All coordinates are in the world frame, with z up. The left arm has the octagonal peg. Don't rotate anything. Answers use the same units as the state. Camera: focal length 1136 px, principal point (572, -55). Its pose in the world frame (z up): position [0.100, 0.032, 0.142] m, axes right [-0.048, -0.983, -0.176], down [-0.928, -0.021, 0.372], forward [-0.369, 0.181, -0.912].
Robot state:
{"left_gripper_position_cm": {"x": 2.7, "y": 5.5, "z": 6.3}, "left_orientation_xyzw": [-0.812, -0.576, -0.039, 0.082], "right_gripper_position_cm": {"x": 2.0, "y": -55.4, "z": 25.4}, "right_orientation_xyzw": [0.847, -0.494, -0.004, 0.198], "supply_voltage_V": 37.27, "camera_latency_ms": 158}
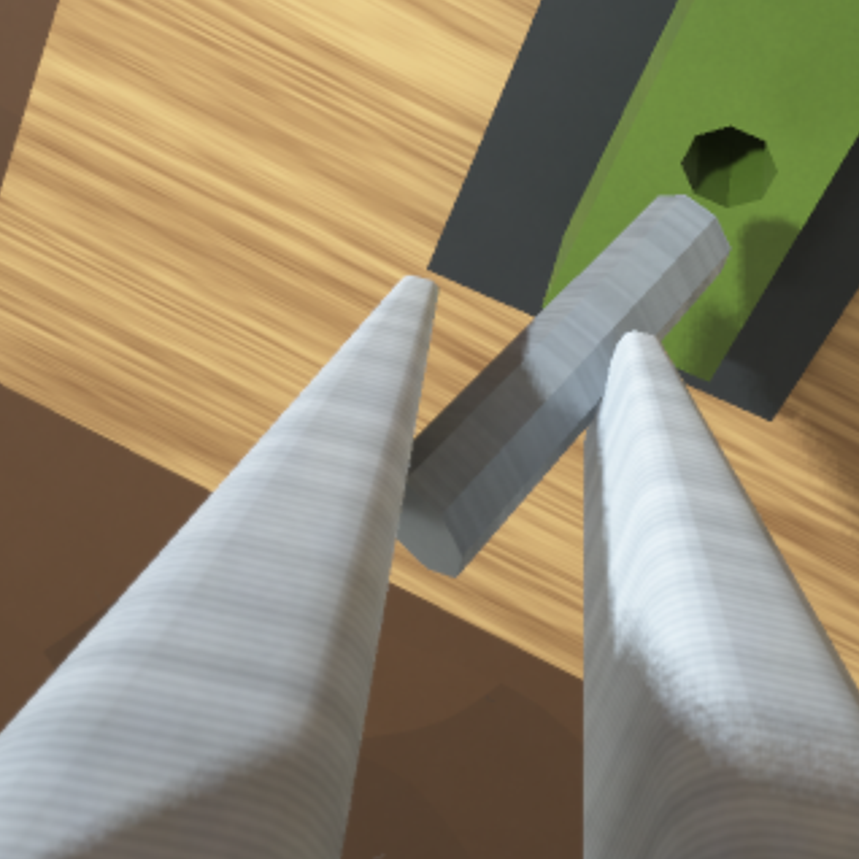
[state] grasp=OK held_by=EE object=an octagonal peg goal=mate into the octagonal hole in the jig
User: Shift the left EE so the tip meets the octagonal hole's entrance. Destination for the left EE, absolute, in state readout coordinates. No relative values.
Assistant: {"x": 2.3, "y": 5.2, "z": 4.4}

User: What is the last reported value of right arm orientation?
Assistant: [0.847, -0.494, -0.004, 0.198]
